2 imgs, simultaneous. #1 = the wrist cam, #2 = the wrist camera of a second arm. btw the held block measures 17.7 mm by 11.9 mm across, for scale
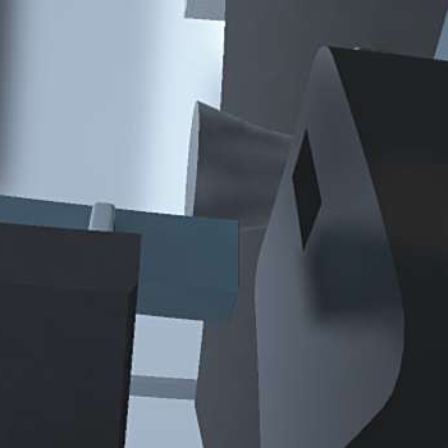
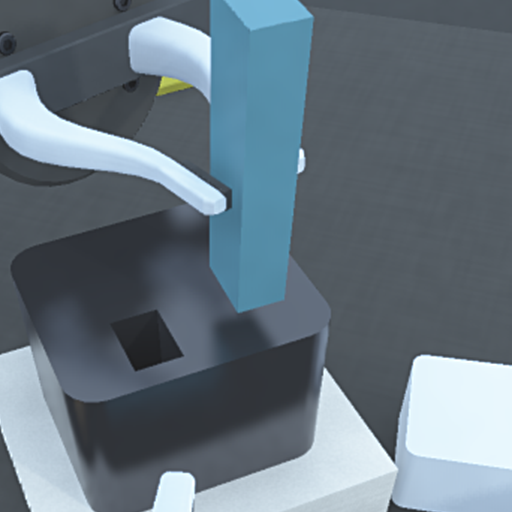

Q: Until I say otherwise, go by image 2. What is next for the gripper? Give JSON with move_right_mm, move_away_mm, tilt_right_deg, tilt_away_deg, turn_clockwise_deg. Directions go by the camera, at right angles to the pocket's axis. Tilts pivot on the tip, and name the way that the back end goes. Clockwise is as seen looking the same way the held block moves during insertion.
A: {"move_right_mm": -24.7, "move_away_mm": -8.8, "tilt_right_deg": -1, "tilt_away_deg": 2, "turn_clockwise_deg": -1}
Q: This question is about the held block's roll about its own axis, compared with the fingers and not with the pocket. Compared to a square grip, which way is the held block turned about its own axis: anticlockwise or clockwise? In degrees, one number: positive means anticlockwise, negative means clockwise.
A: -17
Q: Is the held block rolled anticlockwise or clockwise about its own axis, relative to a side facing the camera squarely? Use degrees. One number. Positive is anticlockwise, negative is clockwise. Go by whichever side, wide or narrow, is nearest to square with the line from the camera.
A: 25
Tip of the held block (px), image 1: (234, 271)
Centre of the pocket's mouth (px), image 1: (305, 188)
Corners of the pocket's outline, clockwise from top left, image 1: (306, 127), (322, 202), (303, 252), (291, 176)
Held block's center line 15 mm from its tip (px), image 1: (161, 264)
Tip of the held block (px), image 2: (246, 283)
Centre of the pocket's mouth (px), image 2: (146, 339)
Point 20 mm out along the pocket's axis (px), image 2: (139, 272)
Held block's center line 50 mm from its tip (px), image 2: (257, 75)
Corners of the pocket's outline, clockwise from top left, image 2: (109, 323), (157, 309), (184, 356), (134, 371)
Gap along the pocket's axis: 9 mm
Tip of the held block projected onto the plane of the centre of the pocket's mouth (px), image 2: (245, 310)
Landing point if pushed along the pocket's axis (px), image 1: (274, 274)
